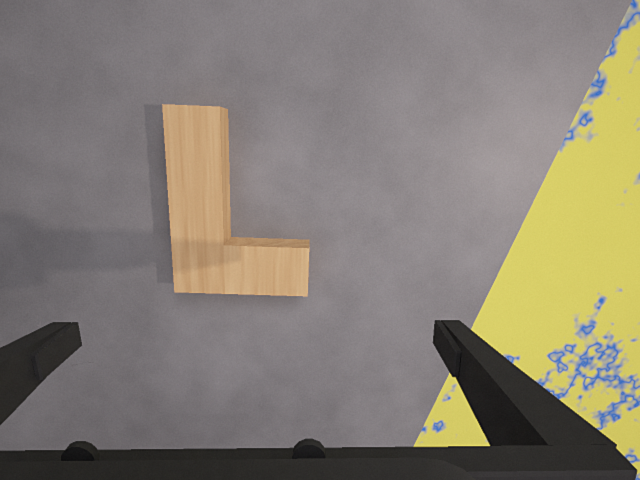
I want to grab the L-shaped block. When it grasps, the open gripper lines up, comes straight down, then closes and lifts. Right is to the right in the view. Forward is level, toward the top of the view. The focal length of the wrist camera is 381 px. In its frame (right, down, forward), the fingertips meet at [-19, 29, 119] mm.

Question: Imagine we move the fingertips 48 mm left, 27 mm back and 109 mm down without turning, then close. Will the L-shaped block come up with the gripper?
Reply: No
